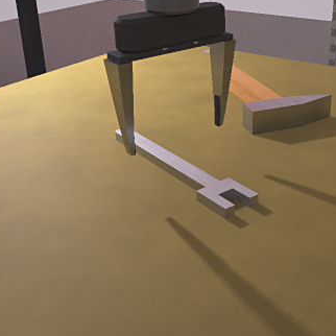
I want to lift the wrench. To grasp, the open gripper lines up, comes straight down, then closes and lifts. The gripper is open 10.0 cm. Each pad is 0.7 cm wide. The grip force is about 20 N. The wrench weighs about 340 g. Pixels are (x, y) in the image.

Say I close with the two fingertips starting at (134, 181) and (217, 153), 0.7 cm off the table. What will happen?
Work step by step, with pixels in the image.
Way in: clear.
The fingers overlap it by 0.4 cm from their tips.
Width at the pads: 1.7 cm
Once gripped, the pads press on it head-on.
Weight: about 340 g
Center of mass: (178, 167), 0.0 cm horizontally from the middle of where it's gripped
The pads can hold that.
Answer: It's held firmly, and lifts cleanly.
